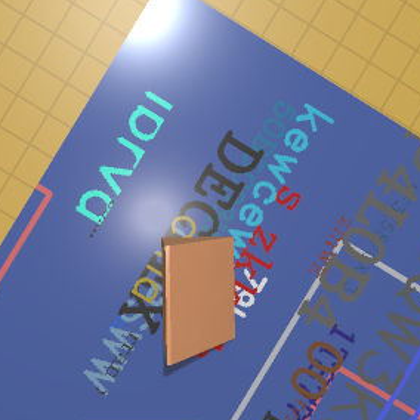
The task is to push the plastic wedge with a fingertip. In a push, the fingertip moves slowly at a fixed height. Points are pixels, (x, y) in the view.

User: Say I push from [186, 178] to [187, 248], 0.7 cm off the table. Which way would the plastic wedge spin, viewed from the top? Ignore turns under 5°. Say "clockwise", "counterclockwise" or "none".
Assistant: none
